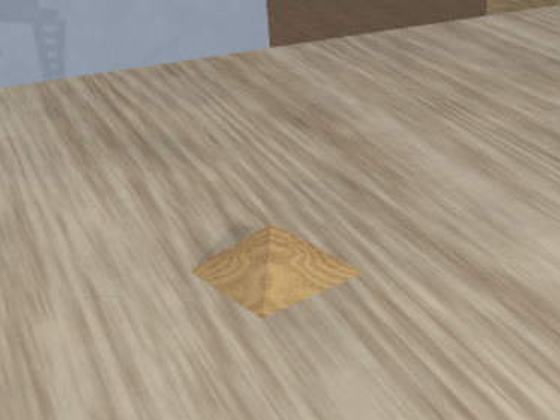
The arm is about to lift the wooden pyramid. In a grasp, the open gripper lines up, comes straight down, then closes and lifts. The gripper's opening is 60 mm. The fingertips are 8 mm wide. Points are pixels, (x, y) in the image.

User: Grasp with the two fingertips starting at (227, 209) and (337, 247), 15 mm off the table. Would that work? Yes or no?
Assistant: No
